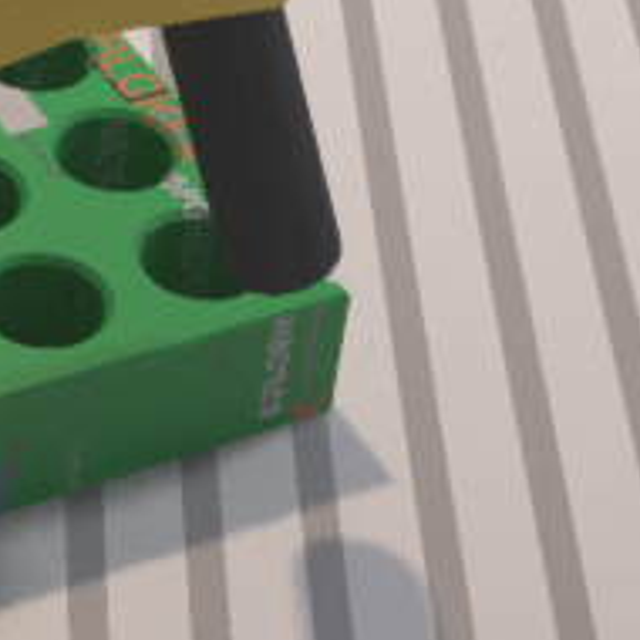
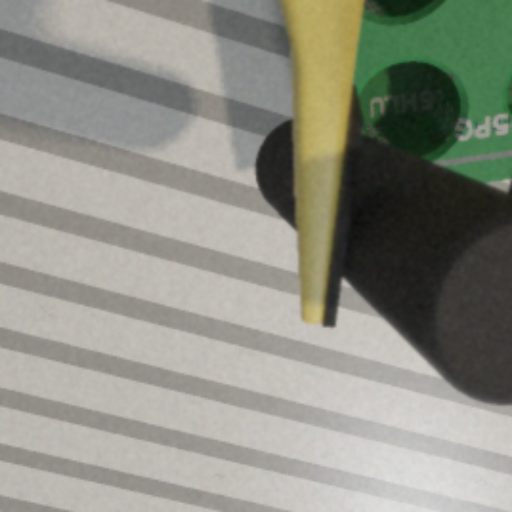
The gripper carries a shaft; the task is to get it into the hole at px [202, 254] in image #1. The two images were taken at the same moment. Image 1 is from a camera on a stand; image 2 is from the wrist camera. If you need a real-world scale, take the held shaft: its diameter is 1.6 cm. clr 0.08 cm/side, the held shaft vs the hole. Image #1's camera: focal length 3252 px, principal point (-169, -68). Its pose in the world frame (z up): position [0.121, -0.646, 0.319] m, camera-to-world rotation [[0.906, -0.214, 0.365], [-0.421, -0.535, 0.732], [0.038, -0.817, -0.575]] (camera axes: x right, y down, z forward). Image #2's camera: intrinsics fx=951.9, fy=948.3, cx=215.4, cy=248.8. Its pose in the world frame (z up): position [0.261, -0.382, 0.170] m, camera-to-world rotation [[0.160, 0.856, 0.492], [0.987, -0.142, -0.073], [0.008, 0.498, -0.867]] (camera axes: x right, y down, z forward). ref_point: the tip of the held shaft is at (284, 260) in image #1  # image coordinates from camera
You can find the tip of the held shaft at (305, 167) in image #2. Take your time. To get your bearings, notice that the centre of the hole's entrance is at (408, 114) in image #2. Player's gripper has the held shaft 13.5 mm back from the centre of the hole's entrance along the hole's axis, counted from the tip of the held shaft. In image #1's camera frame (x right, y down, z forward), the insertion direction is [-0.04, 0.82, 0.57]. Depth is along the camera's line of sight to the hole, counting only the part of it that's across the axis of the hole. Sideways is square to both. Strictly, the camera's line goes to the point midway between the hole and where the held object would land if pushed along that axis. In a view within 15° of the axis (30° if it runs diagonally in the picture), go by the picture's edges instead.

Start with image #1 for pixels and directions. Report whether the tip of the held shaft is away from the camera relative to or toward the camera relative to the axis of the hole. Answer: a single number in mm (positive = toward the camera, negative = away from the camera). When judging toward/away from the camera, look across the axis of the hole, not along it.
15
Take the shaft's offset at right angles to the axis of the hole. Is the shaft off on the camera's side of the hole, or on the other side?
the camera's side
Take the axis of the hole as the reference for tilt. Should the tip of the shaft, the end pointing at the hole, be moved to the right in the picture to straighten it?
No
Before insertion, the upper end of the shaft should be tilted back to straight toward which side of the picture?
Right
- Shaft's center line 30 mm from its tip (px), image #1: (239, 83)
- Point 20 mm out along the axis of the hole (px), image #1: (217, 142)
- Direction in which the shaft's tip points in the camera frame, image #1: [0.27, 0.81, 0.52]
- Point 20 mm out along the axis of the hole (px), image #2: (433, 165)
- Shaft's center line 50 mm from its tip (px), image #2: (410, 236)
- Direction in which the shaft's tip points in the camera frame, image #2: [-0.13, -0.23, 0.97]
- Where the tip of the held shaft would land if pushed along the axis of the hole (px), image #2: (297, 133)
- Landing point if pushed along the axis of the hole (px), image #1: (272, 335)
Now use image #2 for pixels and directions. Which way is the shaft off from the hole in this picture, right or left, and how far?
Left, 18 mm
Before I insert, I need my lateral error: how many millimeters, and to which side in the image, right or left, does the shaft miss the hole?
18 mm, left
